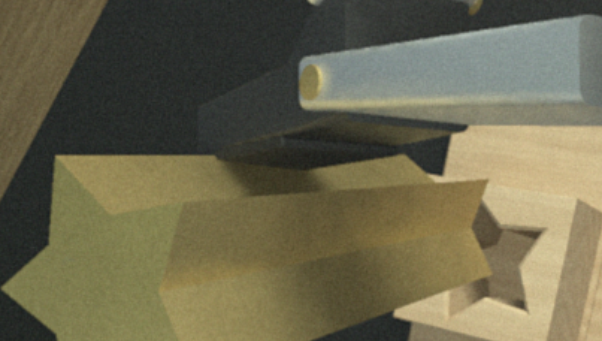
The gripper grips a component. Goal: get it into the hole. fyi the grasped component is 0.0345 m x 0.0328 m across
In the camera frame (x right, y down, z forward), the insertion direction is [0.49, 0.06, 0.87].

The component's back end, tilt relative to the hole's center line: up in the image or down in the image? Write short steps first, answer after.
Tip at (429, 228)
50 mm back along its center line: (323, 248)
If it were straight, that would be at (329, 201)
The difference has a component of 46.6 px down in the image
At about 5.5 px/mm, that's 46.6 / 5.5 = 8.5 mm
Its back end leans asin(8.5 / 50) = 10° that way, so its tip points up in the image
Answer: down
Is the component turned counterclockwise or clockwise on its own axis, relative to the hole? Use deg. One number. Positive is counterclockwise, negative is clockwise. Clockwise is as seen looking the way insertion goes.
11
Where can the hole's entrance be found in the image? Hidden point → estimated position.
(480, 260)
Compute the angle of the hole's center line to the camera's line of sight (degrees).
18 degrees
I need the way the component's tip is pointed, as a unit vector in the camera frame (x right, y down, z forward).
[0.51, -0.10, 0.85]
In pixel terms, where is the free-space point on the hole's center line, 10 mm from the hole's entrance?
(468, 257)
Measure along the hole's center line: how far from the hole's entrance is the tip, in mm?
41.7 mm
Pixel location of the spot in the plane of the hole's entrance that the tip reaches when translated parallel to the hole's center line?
(485, 242)
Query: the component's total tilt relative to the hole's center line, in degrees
10 degrees
